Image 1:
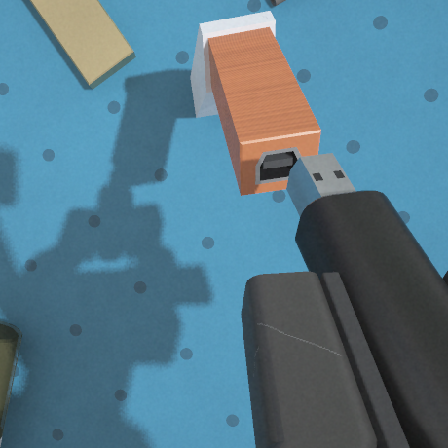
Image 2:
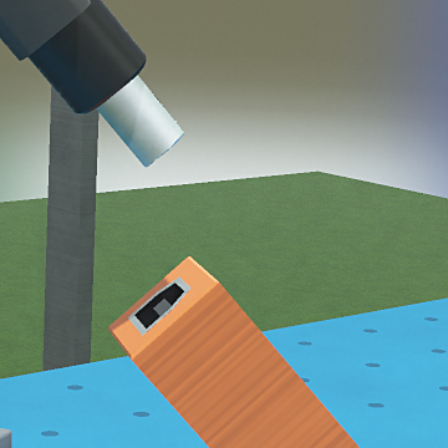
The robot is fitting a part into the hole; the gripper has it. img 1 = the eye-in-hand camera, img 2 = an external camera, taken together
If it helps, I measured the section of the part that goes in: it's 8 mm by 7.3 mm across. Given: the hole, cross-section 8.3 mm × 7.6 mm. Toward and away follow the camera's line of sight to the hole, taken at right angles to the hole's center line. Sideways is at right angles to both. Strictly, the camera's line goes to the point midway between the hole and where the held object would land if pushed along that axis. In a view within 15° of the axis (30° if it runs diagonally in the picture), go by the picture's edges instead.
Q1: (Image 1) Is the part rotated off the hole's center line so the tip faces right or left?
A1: Left

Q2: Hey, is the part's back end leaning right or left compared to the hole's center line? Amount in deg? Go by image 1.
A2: Right, 3.8 deg

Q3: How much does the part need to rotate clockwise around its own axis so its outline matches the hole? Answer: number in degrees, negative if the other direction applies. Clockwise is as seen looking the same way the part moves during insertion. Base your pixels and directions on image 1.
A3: -6.1

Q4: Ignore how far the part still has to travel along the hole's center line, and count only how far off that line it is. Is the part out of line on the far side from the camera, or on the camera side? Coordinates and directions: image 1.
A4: On the camera side, 14 mm.
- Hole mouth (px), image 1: x=278, y=165
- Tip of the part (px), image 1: x=311, y=169
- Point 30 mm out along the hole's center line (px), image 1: x=319, y=274
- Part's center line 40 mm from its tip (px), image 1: x=432, y=388
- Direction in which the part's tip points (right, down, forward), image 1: [-0.08, -0.70, 0.71]
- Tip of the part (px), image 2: x=161, y=144
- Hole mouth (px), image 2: x=160, y=304
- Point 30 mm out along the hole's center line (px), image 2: x=26, y=150
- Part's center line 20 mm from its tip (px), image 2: x=73, y=38
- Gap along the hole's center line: 0.018 m
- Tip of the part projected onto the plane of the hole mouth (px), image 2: x=238, y=237
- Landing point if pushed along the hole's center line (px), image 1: x=285, y=110
